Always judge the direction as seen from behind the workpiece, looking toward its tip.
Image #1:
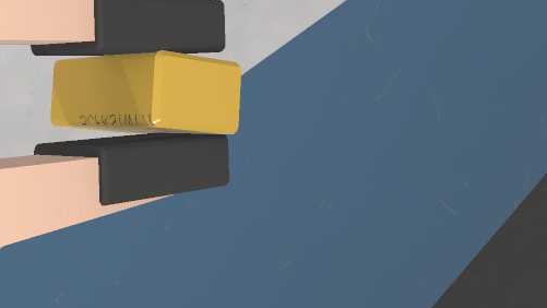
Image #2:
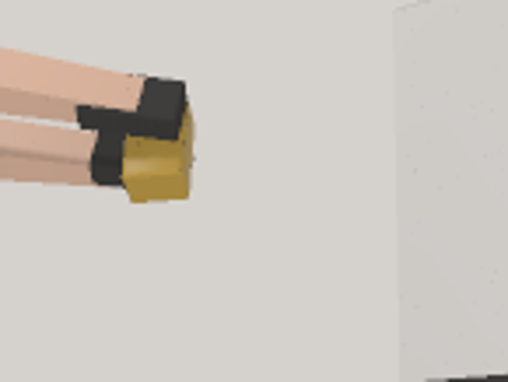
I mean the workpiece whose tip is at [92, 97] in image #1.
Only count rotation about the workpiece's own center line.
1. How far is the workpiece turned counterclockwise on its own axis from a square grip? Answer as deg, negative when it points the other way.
-7
